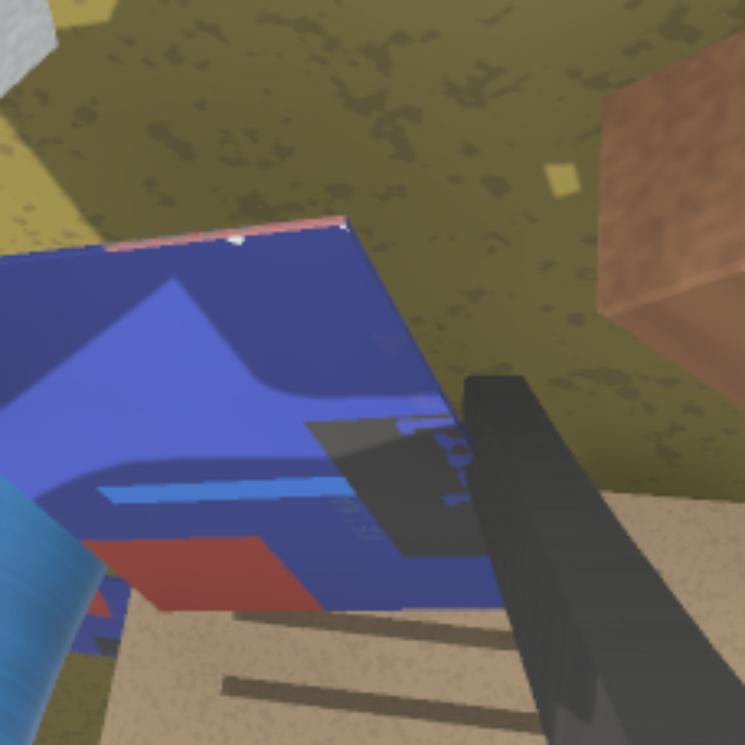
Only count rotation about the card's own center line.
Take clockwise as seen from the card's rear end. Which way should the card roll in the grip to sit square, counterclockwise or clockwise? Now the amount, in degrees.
8° counterclockwise
